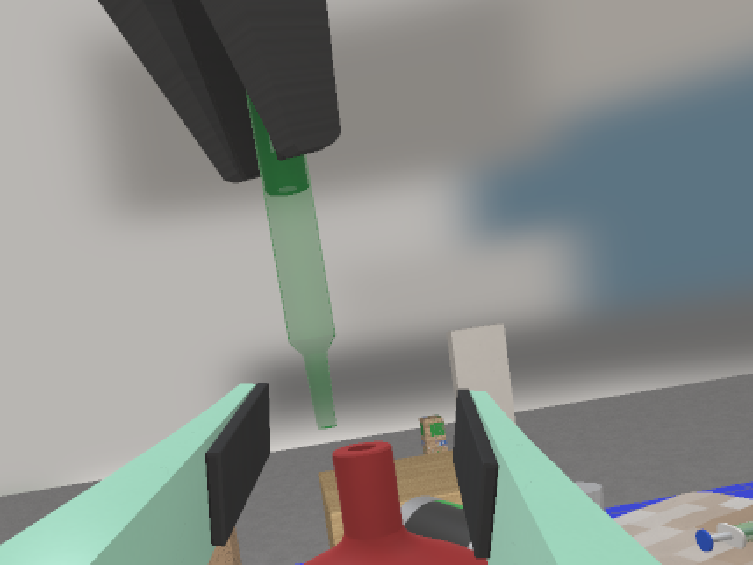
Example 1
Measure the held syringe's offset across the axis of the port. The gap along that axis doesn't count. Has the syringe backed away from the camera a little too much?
Yes
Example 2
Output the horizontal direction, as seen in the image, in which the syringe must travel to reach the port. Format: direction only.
right
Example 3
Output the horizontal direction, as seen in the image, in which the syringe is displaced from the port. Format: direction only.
left
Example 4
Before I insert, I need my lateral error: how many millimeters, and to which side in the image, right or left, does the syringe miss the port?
6.0 mm, left
